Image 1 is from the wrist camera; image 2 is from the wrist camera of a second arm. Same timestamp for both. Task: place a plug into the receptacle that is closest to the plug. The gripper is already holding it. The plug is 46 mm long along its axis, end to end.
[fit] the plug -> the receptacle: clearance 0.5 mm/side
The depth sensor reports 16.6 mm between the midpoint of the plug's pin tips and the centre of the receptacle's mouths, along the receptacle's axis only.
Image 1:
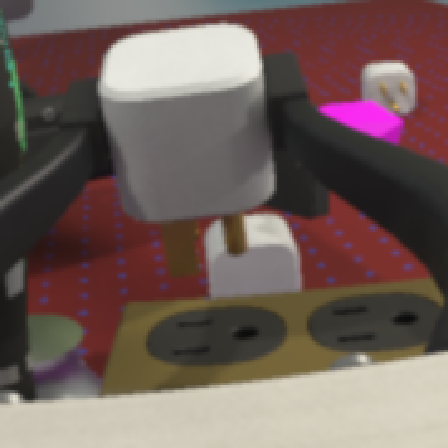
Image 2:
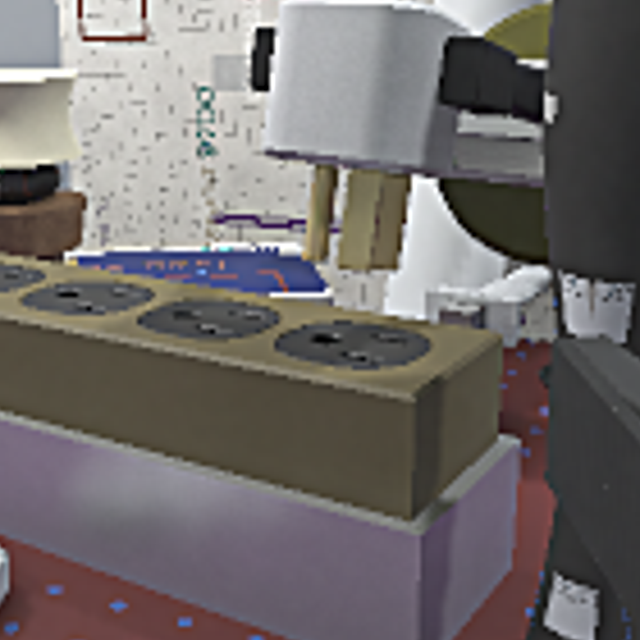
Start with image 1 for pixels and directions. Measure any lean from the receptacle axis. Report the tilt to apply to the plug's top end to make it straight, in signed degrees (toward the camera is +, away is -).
-12°

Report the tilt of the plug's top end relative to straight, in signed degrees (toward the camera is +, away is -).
+12°

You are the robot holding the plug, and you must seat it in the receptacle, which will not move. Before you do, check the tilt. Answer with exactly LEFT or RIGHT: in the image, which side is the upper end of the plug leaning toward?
LEFT

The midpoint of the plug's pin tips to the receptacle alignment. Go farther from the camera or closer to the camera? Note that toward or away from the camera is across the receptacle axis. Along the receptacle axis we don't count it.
closer

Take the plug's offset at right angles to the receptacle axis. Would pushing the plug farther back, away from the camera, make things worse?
Yes
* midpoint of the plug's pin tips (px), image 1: (209, 254)
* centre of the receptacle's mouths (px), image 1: (216, 334)
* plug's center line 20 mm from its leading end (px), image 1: (196, 172)
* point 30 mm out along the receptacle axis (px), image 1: (203, 202)
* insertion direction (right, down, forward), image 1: [0.09, 0.99, 0.14]
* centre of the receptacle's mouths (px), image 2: (352, 343)
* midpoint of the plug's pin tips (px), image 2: (342, 266)
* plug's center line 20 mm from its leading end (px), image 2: (357, 157)
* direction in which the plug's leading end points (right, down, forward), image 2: [-0.12, 0.98, 0.17]
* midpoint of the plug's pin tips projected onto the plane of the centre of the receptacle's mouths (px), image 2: (341, 350)
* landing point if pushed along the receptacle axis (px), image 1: (216, 324)

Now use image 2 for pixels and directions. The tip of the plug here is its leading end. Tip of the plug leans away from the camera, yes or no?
No

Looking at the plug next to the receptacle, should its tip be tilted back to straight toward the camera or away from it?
Its tip should be tilted back away from the camera.

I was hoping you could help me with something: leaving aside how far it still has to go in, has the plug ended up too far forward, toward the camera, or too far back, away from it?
forward

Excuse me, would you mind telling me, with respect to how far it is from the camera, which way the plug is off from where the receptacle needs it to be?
Too near the camera
